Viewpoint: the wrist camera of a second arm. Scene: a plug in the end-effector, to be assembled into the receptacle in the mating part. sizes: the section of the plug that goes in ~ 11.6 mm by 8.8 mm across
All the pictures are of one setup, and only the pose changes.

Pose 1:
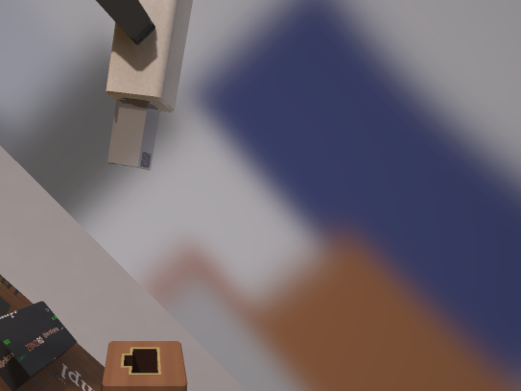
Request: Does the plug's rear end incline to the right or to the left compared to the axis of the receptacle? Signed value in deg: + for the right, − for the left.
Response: +9

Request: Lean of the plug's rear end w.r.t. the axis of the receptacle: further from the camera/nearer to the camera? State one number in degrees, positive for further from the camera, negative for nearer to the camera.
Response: +7

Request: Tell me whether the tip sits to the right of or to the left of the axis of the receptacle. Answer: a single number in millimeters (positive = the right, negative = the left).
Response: -3.1

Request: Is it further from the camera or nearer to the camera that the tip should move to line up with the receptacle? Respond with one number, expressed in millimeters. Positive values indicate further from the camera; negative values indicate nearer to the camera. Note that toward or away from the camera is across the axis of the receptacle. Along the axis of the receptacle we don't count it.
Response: -7.1

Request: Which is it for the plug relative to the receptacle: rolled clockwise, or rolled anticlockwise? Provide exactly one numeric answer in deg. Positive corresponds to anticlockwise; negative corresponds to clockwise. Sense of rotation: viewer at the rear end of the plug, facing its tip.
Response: -16

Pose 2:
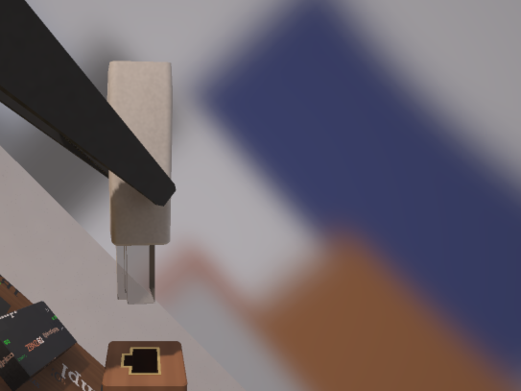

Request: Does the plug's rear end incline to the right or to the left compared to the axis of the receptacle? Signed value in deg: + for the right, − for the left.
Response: 0

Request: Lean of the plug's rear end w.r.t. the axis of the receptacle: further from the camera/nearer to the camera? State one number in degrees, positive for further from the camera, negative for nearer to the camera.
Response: +3

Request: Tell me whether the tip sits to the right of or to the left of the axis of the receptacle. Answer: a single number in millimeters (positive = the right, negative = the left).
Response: -1.5

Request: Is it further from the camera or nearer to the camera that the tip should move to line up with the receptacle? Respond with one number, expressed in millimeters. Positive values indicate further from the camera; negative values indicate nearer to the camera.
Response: 0.0

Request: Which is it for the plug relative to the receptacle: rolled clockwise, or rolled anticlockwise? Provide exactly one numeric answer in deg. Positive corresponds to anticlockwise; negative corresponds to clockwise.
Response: +6

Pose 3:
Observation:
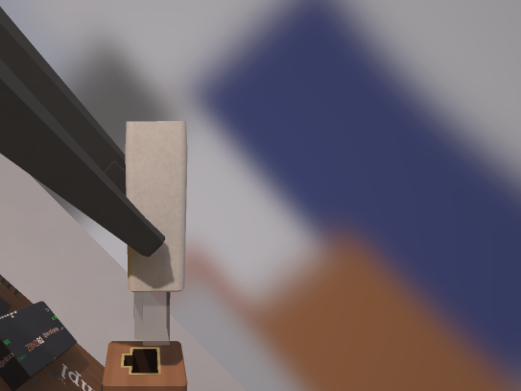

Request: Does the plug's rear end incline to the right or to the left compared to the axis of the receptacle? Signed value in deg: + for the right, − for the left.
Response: -1

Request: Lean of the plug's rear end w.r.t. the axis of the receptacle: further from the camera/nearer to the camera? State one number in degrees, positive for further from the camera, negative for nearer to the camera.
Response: +2

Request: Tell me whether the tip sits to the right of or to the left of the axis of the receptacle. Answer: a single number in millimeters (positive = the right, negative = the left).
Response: +2.8

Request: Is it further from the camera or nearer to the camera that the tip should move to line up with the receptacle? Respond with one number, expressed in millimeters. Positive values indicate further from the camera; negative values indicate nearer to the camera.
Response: -0.2

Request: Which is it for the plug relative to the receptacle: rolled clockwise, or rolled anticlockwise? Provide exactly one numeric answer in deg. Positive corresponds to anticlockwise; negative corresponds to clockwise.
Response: +1

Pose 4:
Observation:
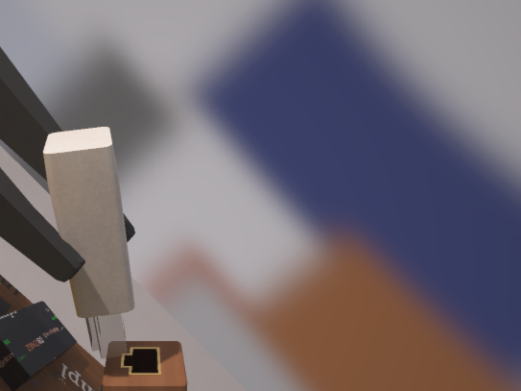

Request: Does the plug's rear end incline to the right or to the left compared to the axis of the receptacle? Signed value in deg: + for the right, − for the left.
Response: -6

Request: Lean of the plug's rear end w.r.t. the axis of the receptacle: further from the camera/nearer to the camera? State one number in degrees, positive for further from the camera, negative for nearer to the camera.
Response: -13

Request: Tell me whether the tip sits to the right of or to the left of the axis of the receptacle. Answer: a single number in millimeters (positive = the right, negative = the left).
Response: -8.3

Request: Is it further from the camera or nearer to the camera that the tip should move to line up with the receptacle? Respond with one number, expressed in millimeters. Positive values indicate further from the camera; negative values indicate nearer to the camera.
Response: +0.4

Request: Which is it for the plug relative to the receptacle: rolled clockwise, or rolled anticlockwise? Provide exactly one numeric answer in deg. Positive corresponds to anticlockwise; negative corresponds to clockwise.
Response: +6

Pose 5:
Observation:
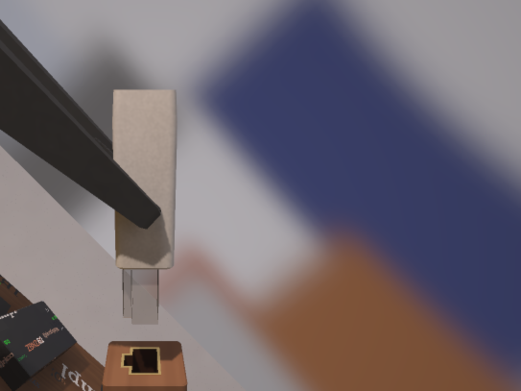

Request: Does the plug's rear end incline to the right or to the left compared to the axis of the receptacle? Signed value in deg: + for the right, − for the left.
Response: 0

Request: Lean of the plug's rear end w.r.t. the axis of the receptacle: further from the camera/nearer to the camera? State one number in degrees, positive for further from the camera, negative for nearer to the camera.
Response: 0

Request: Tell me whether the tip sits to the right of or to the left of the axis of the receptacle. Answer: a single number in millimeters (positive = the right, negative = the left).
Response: 0.0

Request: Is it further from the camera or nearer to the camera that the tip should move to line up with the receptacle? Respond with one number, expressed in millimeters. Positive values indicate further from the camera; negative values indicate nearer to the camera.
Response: 0.0

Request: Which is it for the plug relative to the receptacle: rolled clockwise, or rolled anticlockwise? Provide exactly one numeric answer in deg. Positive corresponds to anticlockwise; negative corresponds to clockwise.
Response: 0

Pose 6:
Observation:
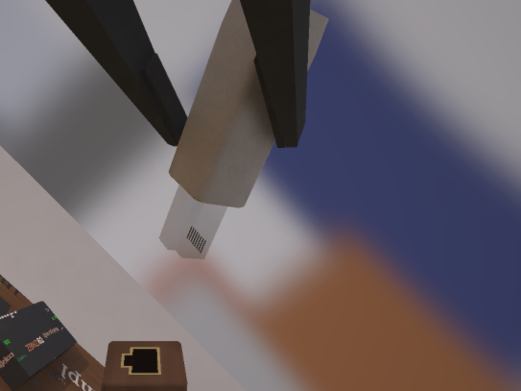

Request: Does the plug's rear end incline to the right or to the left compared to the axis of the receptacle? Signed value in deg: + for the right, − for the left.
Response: +18

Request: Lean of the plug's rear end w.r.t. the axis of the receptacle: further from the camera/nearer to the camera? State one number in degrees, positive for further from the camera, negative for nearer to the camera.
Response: -10

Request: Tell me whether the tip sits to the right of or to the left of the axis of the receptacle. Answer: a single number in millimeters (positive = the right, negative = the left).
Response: +9.0

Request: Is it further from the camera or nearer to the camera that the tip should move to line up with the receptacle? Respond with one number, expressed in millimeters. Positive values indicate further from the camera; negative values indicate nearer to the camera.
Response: -1.0

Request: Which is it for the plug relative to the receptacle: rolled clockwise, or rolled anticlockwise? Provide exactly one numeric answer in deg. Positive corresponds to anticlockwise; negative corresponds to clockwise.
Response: +25
